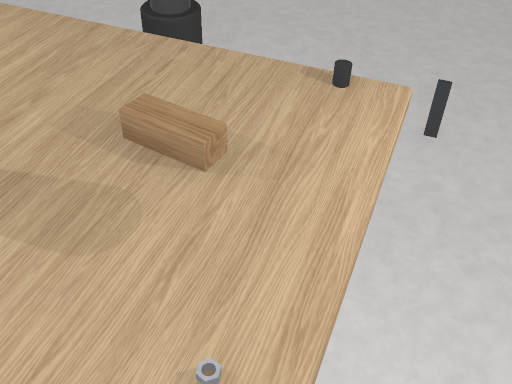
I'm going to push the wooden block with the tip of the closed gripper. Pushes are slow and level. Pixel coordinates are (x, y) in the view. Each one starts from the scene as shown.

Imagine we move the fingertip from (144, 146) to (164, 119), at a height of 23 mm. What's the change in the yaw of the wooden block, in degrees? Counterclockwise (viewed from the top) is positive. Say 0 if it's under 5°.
-33

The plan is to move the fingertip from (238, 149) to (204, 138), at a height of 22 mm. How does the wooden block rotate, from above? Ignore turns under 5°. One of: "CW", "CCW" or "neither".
neither
